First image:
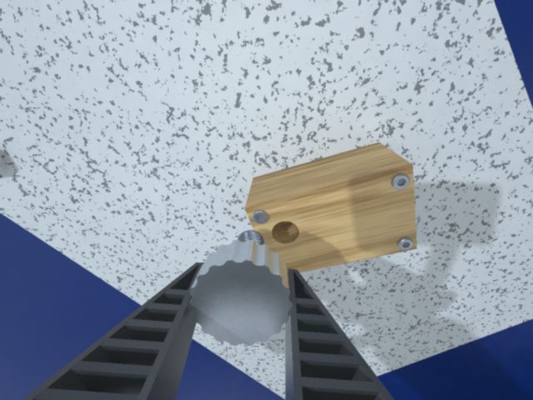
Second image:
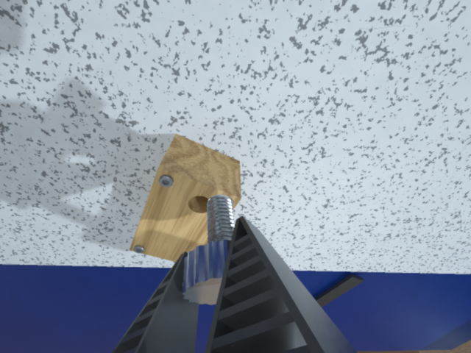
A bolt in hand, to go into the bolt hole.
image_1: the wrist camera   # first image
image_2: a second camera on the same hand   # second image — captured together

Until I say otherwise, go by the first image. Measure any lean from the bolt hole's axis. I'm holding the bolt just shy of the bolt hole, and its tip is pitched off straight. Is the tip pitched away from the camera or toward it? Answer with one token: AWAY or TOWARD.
AWAY
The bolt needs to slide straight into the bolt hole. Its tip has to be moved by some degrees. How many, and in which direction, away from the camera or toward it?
11 degrees, toward the camera.
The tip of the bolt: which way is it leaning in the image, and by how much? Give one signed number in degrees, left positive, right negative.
2°
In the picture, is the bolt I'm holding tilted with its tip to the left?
Yes
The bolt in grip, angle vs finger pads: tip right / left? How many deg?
Left, 2°
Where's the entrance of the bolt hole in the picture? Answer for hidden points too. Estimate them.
[285, 232]
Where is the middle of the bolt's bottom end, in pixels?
[251, 241]
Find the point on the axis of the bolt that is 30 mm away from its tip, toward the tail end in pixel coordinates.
[244, 284]
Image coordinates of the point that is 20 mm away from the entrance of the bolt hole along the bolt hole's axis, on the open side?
[286, 262]
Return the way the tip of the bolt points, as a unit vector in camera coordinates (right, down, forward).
[-0.01, -0.29, 0.96]
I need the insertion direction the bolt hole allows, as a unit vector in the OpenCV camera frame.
[0.03, -0.46, 0.89]
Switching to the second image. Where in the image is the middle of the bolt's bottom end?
[219, 202]
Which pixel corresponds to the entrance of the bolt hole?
[200, 204]
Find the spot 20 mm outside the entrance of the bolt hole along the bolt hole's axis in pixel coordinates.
[194, 235]
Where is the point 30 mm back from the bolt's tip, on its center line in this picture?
[223, 265]
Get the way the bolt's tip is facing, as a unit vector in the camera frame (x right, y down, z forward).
[-0.12, -0.71, 0.70]
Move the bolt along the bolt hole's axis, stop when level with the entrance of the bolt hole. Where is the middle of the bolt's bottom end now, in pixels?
[220, 190]
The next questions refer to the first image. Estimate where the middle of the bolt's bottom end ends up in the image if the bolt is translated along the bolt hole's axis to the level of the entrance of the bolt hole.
[253, 230]
